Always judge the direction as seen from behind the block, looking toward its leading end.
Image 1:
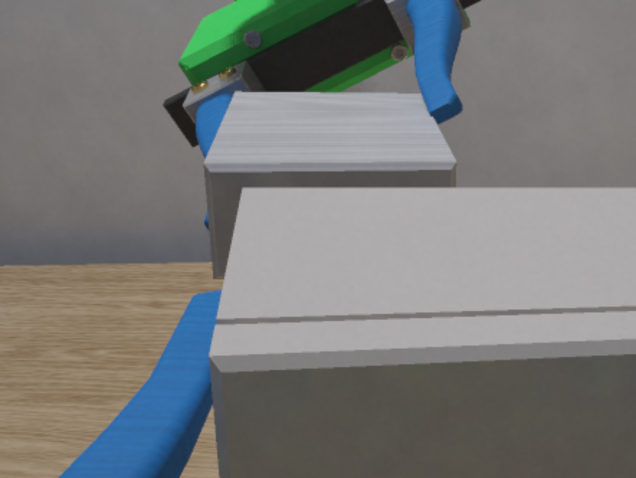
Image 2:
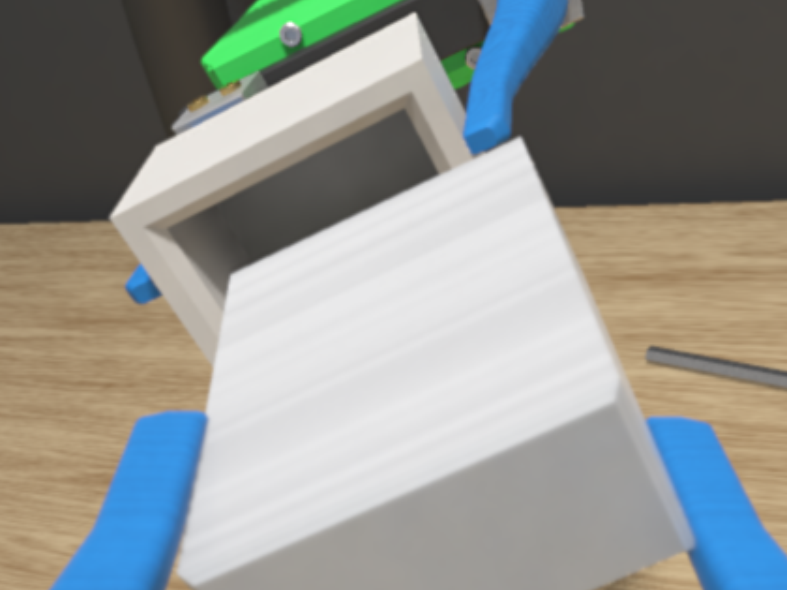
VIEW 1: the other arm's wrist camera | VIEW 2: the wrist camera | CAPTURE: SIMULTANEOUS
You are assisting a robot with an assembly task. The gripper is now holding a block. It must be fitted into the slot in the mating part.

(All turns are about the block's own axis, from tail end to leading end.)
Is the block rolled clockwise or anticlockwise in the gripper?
anticlockwise
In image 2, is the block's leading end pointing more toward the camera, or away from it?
away
